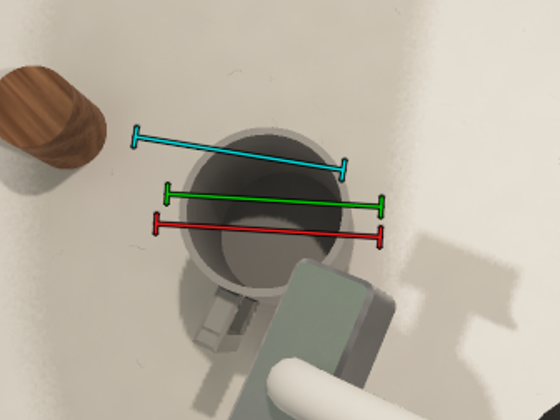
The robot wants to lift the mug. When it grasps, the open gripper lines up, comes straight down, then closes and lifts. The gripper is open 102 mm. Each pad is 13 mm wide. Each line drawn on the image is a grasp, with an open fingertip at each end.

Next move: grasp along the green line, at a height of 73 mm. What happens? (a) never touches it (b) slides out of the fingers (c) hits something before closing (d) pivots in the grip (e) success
e
